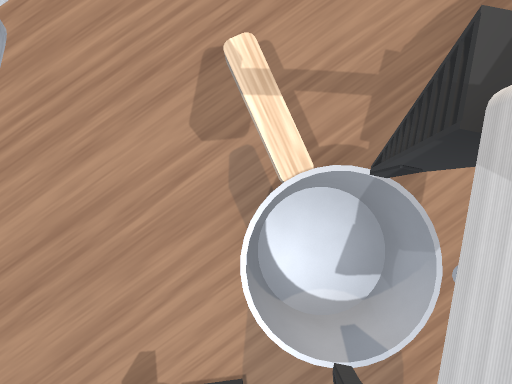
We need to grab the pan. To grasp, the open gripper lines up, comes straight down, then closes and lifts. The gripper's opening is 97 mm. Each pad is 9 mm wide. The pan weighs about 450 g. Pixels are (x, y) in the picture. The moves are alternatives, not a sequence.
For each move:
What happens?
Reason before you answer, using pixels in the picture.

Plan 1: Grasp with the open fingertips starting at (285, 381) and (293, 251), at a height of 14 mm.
Way in: clear.
The fingers overlap it by 44 mm from their tips.
Width at the pads: 14 mm
Once gripped, the pads press on it about 15° from head-on.
Weight: about 450 g
Center of mass: (323, 246), 61 mm horizontally from the middle of where it's gripped
That's more twist than the pads can resist.
Answer: It swings in the fingers, since they grip too far from its center of mass.

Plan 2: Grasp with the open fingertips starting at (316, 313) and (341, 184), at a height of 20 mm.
Way in: a finger hits the pan at (352, 172).
Answer: A finger hits the pan on the way in.

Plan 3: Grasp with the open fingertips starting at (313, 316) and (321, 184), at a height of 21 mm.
Way in: a finger hits the pan at (327, 171).
Answer: A finger hits the pan on the way in.

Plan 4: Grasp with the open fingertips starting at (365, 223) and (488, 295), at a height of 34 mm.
Way in: clear.
The fingers overlap it by 24 mm from their tips.
Width at the pads: 13 mm
Once gripped, the pads press on it about 25° from head-on.
Weight: about 450 g
Center of mass: (323, 246), 60 mm horizontally from the middle of where it's gripped
That's more twist than the pads can resist.
Answer: It swings in the fingers, since they grip too far from its center of mass.

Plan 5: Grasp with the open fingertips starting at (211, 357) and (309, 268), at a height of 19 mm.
Way in: clear.
The fingers overlap it by 39 mm from their tips.
Width at the pads: 7 mm
Once gripped, the pads press on it about 5° from head-on.
Weight: about 450 g
Center of mass: (323, 246), 59 mm horizontally from the middle of where it's gripped
The pads can hold that.
Answer: It's held firmly, and lifts cleanly.

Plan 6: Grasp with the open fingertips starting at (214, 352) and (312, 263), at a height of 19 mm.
Way in: clear.
The fingers overlap it by 39 mm from their tips.
Width at the pads: 7 mm
Once gripped, the pads press on it about 5° from head-on.
Weight: about 450 g
Center of mass: (323, 246), 59 mm horizontally from the middle of where it's gripped
The pads can hold that.
Answer: It's held firmly, and lifts cleanly.
